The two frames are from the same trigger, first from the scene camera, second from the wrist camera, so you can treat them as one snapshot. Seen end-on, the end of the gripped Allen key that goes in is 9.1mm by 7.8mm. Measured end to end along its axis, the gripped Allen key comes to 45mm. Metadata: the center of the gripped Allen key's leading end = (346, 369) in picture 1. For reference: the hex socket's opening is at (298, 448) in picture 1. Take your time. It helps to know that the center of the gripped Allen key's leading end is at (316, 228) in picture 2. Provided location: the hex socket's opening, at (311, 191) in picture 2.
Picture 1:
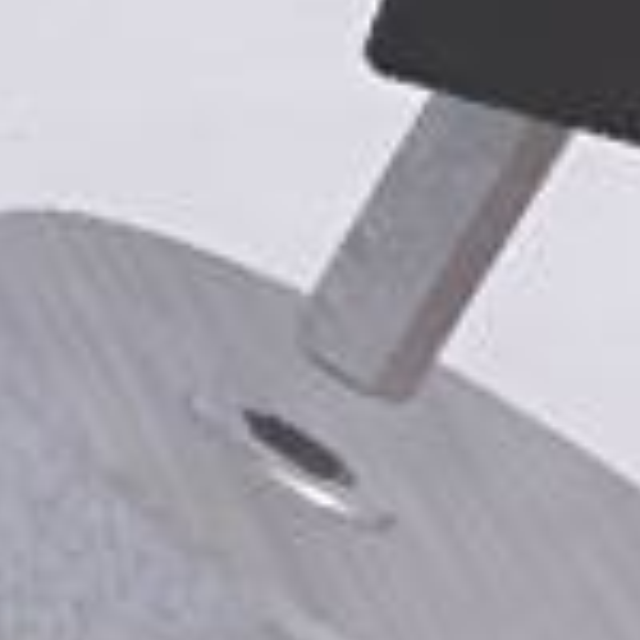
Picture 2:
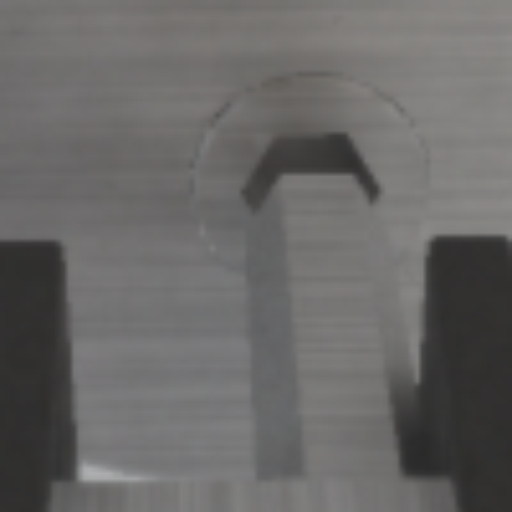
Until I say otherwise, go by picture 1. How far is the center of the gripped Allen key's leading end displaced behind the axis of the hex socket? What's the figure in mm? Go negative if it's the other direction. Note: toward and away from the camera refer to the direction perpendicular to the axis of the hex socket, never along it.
0
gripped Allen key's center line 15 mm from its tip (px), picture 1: (466, 172)
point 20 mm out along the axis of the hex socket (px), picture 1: (457, 187)
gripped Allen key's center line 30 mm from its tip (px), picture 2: (342, 463)
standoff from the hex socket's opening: 6 mm
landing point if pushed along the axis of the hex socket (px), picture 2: (311, 191)
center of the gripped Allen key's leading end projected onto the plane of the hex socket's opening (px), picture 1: (299, 448)
